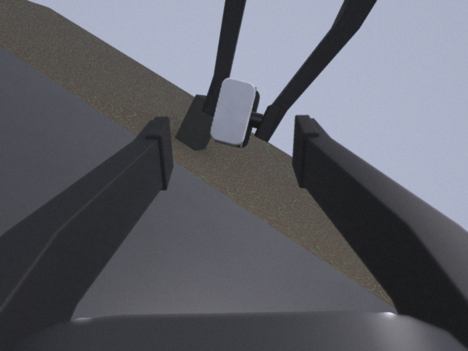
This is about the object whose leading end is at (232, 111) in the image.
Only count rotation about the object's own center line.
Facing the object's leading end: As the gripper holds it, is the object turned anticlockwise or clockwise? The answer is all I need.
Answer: anticlockwise
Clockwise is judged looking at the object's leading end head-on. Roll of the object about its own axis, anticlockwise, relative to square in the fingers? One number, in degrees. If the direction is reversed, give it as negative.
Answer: 11.1
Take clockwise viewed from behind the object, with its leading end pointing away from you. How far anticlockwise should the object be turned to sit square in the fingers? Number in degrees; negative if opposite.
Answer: 11.1
